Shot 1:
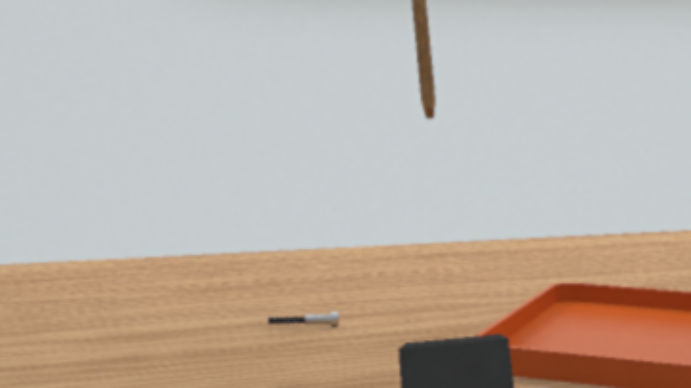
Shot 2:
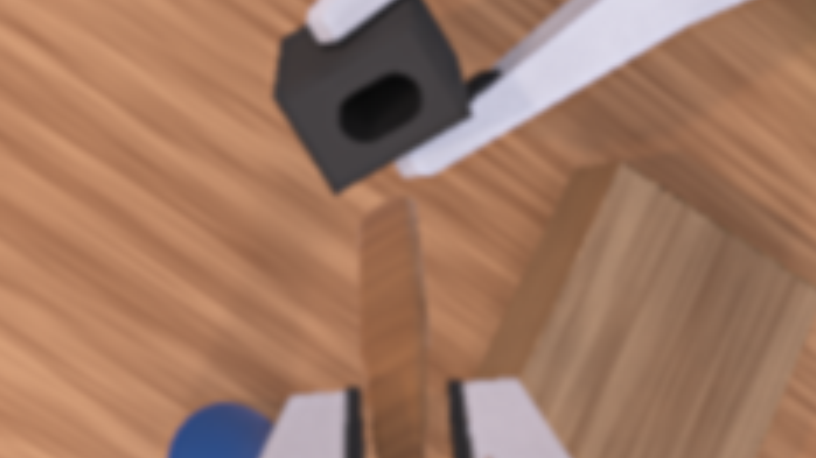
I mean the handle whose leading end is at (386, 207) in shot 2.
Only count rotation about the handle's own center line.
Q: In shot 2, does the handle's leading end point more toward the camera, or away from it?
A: away
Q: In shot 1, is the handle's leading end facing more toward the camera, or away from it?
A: toward
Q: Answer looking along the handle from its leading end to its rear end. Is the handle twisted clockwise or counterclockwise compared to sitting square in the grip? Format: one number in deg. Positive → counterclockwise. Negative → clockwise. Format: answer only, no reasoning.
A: -27
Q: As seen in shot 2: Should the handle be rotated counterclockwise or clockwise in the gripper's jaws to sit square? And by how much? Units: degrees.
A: clockwise, 27 degrees
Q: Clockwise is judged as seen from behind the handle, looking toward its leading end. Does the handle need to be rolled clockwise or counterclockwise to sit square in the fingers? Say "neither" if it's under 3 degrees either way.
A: clockwise
